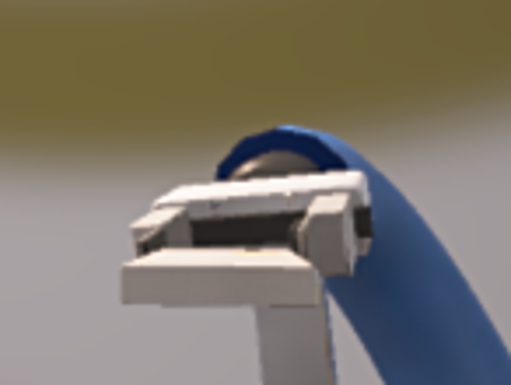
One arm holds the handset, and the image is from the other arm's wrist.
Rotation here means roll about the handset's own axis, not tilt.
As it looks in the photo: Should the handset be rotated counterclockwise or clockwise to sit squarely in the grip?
Counterclockwise

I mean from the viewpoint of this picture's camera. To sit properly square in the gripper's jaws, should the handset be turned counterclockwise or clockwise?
Counterclockwise

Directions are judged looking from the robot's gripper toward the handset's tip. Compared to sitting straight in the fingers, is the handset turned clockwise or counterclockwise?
Counterclockwise

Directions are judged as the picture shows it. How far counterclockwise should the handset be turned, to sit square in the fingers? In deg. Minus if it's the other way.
4
